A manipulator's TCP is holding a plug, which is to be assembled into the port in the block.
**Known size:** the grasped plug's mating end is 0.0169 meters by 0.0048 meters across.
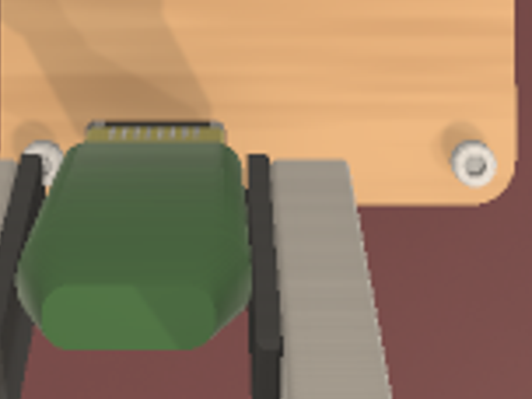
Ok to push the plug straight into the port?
Yes. It's lined up and straight, so guide it straight in.

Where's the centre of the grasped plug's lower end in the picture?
(155, 146)

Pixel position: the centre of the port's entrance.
(155, 141)

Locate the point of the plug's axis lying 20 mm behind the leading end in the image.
(143, 219)

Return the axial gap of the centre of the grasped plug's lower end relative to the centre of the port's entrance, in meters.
0.002

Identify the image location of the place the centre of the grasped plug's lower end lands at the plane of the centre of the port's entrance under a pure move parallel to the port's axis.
(156, 141)

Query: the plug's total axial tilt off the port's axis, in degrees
0.1
